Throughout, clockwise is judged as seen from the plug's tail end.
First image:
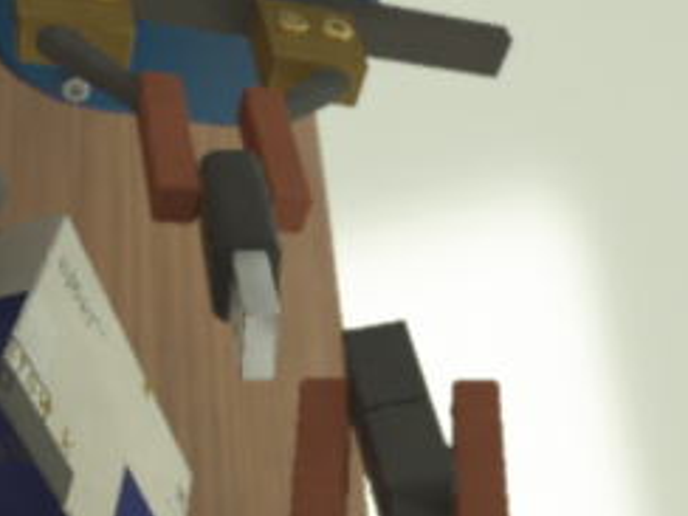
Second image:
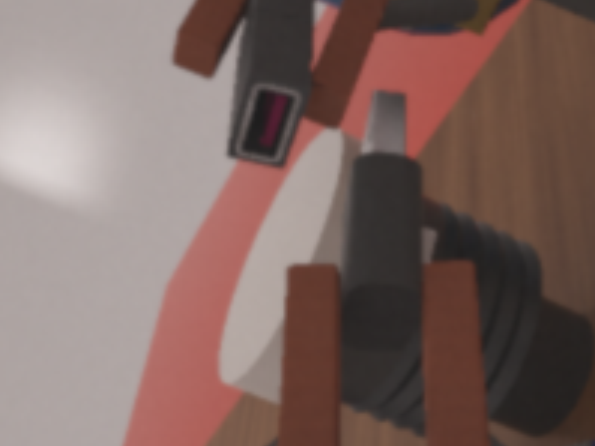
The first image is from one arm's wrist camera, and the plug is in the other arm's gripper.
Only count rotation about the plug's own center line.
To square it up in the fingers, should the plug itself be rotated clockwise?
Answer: No
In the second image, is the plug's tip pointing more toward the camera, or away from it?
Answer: Away
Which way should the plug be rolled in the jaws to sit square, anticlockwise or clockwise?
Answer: Anticlockwise
